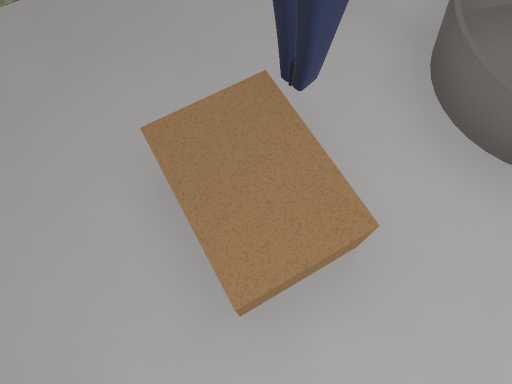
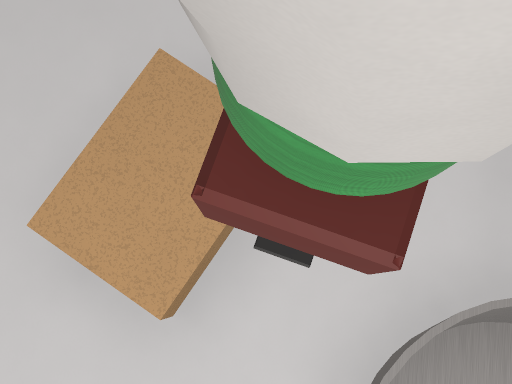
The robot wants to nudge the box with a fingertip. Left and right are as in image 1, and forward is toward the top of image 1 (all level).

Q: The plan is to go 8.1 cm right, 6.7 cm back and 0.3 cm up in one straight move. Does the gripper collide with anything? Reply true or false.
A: false
